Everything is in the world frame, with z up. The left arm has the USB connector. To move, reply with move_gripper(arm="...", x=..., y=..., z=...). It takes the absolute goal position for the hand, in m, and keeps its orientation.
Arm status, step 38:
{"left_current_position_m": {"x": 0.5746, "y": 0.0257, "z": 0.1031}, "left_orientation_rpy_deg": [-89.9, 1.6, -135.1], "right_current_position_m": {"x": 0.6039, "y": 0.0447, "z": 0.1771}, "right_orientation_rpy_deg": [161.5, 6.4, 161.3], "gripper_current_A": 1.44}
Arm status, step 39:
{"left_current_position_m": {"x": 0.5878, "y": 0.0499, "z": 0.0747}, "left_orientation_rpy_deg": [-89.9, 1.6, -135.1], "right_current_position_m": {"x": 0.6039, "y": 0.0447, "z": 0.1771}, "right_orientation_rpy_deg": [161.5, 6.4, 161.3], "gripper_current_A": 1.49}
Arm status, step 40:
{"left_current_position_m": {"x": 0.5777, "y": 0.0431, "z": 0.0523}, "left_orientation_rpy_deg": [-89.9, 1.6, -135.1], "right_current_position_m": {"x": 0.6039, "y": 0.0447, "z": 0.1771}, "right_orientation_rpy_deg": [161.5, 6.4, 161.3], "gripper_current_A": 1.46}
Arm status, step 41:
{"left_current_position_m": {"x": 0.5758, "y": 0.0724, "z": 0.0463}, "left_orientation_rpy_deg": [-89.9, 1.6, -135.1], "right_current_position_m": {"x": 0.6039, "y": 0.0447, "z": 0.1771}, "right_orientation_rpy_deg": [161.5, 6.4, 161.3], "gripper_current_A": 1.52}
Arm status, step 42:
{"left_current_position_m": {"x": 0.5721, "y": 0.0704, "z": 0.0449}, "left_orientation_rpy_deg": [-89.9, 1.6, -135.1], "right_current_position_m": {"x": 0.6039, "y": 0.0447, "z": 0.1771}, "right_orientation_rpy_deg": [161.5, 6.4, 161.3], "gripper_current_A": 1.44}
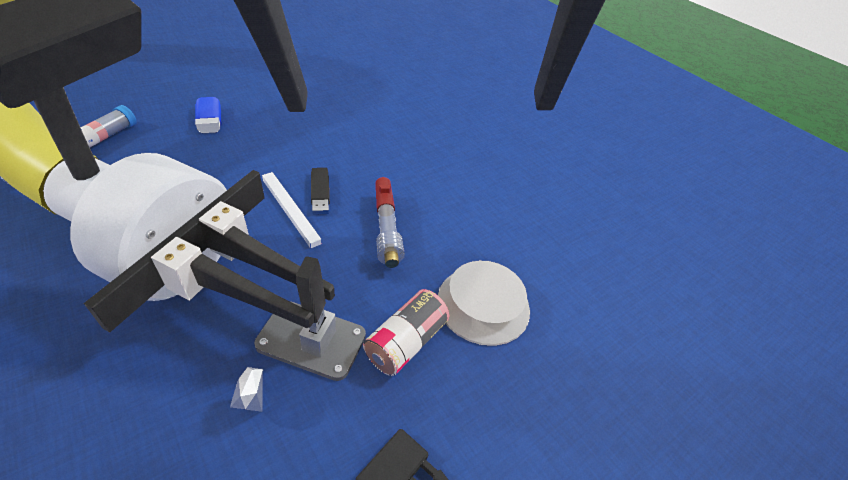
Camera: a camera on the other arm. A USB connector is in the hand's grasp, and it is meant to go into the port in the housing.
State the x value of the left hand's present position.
0.5721 m
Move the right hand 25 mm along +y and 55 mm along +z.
move_gripper(arm="right", x=0.6039, y=0.0697, z=0.2321)
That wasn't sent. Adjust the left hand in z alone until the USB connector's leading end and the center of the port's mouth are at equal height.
move_gripper(arm="left", x=0.5721, y=0.0704, z=0.0417)
